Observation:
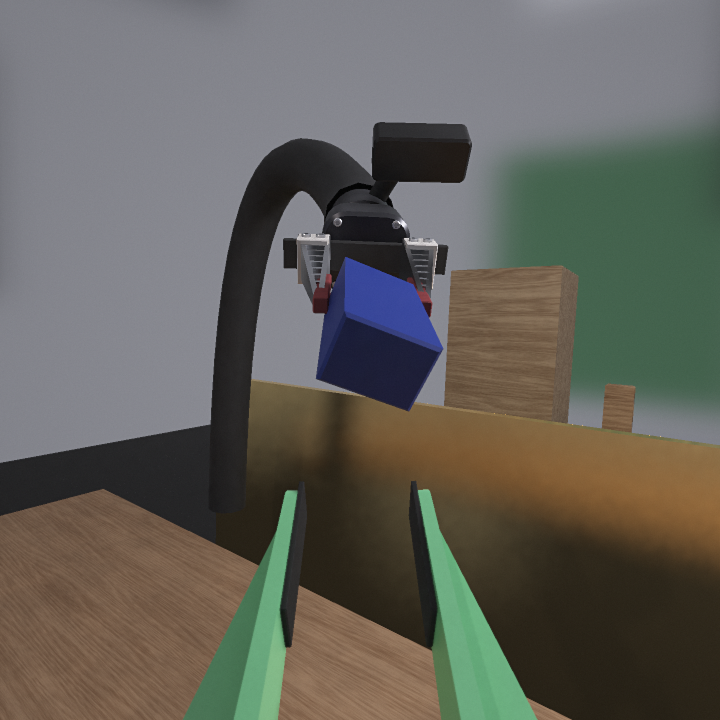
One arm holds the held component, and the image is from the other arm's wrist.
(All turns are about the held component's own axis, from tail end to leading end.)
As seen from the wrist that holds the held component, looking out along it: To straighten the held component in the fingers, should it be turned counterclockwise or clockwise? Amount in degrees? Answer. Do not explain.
Clockwise, 20°
